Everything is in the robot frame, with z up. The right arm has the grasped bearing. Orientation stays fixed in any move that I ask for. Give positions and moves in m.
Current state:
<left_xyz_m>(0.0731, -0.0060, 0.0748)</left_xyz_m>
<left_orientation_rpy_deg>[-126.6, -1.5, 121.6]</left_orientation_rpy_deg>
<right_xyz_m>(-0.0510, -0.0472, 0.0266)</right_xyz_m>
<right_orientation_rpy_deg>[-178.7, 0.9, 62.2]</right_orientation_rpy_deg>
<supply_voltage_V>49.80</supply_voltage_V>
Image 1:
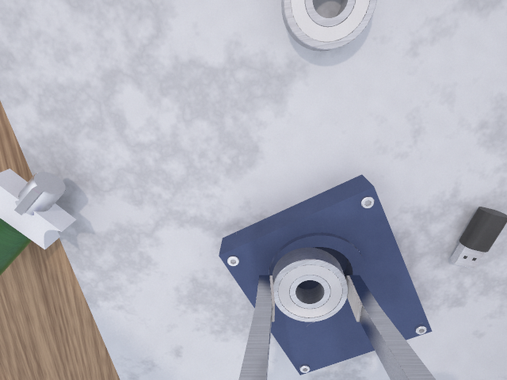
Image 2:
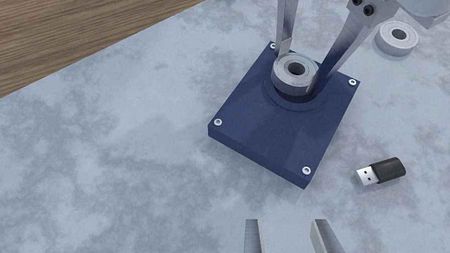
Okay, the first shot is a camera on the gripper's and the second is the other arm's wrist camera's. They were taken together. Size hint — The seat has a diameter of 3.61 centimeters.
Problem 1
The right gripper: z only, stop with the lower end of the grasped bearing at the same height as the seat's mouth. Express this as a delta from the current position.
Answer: (0.0000, 0.0000, -0.0016)
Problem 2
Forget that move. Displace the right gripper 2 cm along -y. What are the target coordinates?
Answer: (-0.0510, -0.0672, 0.0266)
